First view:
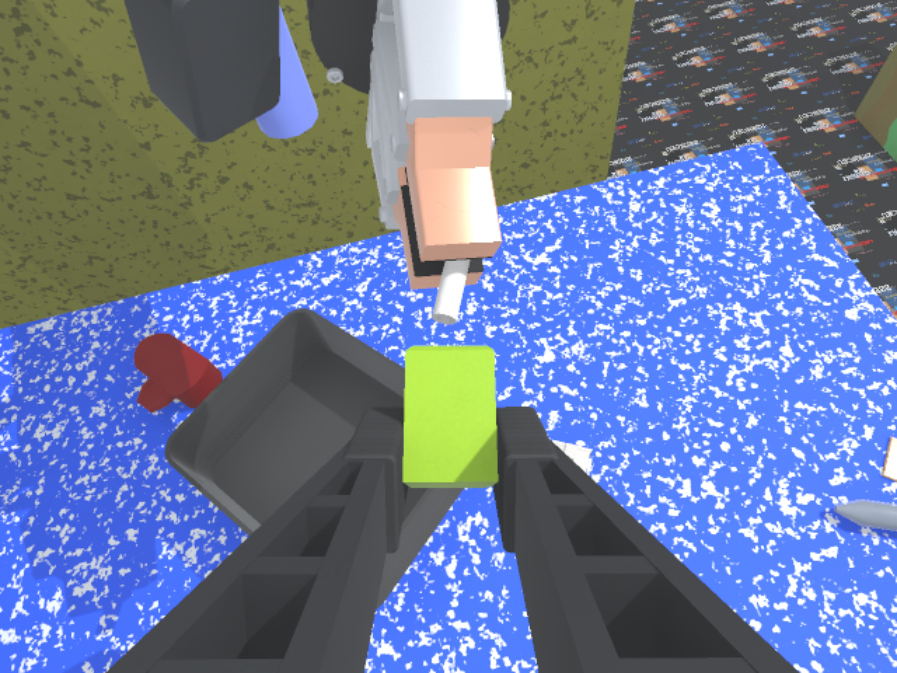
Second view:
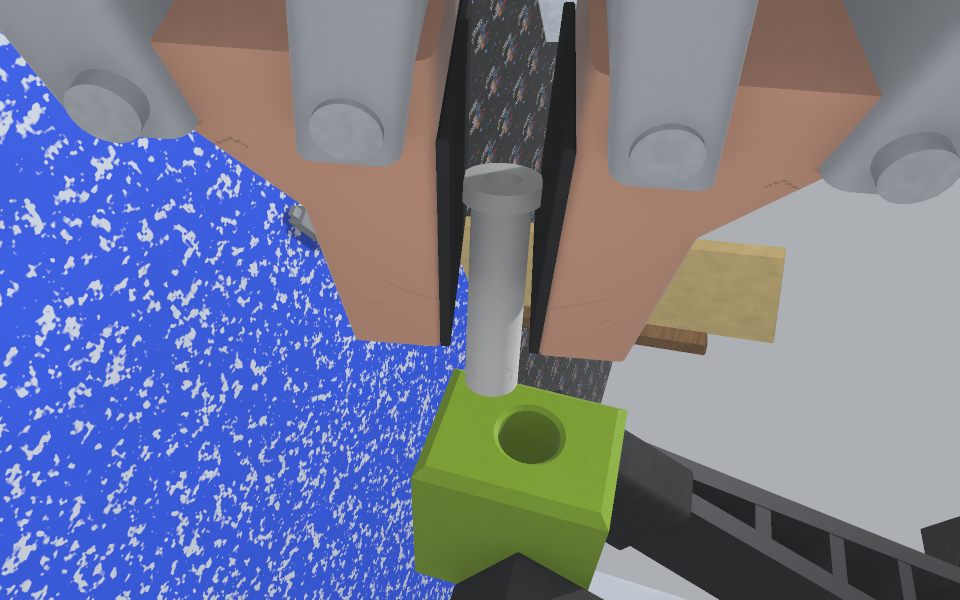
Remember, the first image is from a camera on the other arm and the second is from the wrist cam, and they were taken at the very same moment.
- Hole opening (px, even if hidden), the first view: (452, 358)
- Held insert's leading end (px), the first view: (444, 319)
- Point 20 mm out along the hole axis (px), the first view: (451, 276)
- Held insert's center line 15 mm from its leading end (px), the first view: (456, 264)
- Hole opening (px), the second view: (529, 433)
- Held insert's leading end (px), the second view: (491, 379)
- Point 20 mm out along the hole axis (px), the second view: (546, 327)
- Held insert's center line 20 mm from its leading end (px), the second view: (500, 224)
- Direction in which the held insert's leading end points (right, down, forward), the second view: [-0.04, 0.85, 0.52]
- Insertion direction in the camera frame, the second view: [-0.04, 0.72, 0.70]
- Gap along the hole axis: 11 mm
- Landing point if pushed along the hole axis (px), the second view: (486, 435)
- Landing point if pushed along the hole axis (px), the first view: (444, 364)

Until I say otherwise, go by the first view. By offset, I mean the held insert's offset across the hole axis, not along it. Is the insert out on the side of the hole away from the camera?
Yes

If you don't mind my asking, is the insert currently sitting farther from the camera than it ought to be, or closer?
farther

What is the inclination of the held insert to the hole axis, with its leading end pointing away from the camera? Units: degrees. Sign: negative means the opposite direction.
-4

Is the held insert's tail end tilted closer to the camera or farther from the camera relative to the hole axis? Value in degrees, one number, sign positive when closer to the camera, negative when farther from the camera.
-4

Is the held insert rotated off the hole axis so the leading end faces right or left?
Left

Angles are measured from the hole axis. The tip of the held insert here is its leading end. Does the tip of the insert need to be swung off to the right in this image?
Yes.
